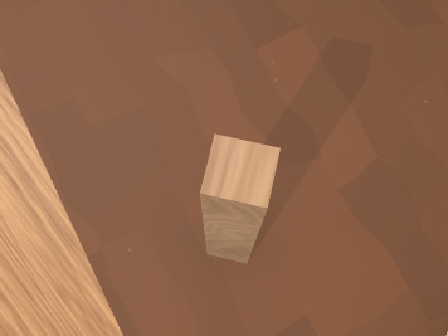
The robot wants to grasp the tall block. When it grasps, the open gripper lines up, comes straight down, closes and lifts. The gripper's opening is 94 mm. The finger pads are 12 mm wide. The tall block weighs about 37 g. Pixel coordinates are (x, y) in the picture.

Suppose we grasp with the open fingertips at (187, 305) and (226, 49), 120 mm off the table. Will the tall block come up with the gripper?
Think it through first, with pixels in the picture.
Way in: clear.
The fingers overlap it by 6 mm from their tips.
Width at the pads: 21 mm
Once gripped, the pads press on it head-on.
Weight: about 37 g
Center of mass: (234, 214), 10 mm horizontally from the middle of where it's gripped
The pads can hold that.
Answer: Yes
